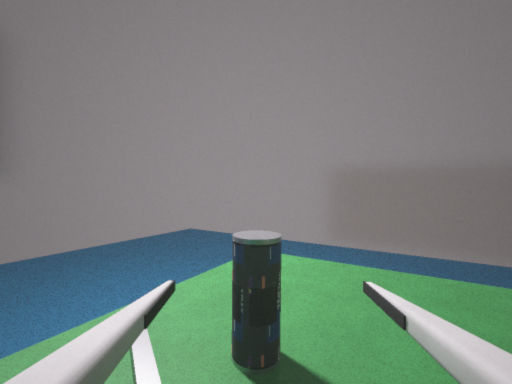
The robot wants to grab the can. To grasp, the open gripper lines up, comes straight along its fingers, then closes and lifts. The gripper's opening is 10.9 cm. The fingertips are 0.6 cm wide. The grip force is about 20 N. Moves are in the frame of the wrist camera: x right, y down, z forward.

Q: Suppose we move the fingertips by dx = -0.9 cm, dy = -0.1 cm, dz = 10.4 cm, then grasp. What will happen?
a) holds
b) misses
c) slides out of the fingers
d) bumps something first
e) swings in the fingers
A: c

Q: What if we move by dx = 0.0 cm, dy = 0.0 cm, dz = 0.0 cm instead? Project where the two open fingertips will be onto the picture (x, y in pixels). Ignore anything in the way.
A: (175, 285) and (363, 286)

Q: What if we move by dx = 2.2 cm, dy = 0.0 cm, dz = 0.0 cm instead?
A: (213, 285) and (400, 286)

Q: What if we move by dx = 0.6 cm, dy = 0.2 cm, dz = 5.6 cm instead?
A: (205, 262) and (341, 263)

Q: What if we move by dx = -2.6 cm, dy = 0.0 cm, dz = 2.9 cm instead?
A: (151, 269) and (308, 270)

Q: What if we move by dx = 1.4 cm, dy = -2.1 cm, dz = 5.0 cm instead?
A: (213, 234) and (353, 235)

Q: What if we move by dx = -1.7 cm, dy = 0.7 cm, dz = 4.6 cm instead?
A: (172, 271) and (315, 272)

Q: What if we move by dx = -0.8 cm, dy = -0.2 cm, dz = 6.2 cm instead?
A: (189, 254) and (321, 255)

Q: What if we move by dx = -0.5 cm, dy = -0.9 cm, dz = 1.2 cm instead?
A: (174, 263) and (347, 264)
